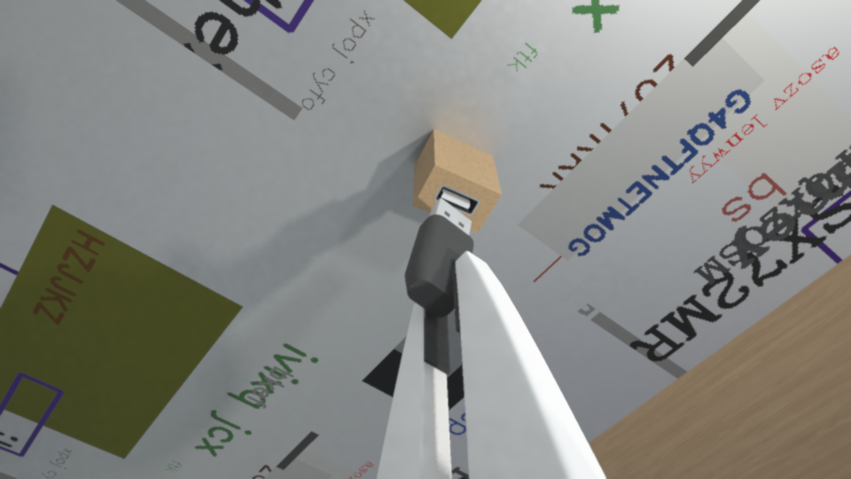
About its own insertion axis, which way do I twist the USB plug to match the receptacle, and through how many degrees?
Counterclockwise, through 11.7 degrees.
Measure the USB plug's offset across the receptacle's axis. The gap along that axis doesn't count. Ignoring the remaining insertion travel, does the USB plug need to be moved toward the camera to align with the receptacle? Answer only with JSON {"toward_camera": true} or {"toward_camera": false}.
{"toward_camera": false}
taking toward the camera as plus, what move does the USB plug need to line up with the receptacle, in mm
-1.8 mm
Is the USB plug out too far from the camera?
No
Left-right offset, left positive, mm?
2.0 mm
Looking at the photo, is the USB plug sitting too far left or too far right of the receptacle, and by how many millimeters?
Too far left, 2.0 mm
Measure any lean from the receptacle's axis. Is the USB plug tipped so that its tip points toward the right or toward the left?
Its tip points toward the right.
